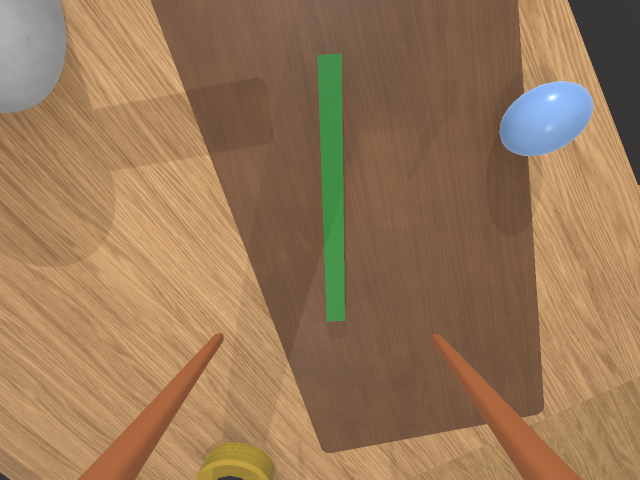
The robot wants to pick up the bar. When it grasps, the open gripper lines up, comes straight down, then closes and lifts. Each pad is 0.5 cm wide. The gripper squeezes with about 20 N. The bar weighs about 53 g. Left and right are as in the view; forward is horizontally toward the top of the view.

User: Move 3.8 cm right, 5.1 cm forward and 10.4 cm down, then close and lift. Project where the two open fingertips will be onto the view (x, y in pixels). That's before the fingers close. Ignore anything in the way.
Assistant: (316, 204) and (426, 202)

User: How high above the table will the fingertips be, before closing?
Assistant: 0.7 cm

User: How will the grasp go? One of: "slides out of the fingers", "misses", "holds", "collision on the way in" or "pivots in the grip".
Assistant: holds

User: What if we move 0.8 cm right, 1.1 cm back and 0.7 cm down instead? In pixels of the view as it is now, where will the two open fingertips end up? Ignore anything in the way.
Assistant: (247, 346) and (437, 347)

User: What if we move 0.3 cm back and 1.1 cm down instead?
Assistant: (233, 326) and (419, 327)

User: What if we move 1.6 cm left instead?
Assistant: (189, 336) and (395, 337)

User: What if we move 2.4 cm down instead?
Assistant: (242, 308) and (410, 308)

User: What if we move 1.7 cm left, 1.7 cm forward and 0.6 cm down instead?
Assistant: (190, 296) and (392, 296)

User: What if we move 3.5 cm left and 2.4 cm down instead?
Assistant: (181, 307) and (346, 307)

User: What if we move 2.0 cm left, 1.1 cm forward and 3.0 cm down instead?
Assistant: (209, 285) and (372, 284)

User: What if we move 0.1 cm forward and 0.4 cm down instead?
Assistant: (227, 328) and (427, 329)
